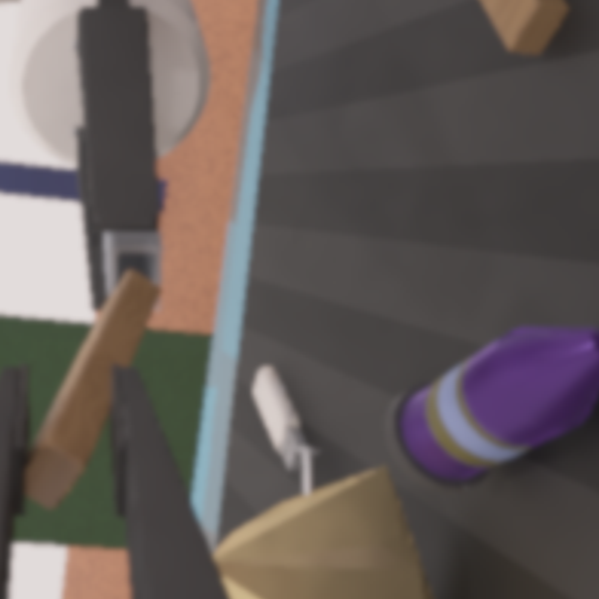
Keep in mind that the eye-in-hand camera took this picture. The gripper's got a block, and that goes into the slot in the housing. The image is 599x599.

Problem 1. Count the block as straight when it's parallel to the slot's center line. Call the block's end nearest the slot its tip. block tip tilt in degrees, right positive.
18
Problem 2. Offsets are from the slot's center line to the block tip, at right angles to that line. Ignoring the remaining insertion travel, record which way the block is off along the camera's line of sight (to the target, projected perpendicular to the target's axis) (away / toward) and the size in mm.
Toward, 3.3 mm
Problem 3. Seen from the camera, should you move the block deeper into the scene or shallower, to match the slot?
Deeper
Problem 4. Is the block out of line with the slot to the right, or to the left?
left
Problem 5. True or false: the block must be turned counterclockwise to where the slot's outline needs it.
True
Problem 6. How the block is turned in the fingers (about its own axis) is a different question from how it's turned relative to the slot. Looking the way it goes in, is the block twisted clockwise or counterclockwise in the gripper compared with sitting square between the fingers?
It's twisted clockwise in the gripper.
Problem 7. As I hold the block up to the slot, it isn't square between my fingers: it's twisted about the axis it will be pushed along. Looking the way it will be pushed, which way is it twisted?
Clockwise
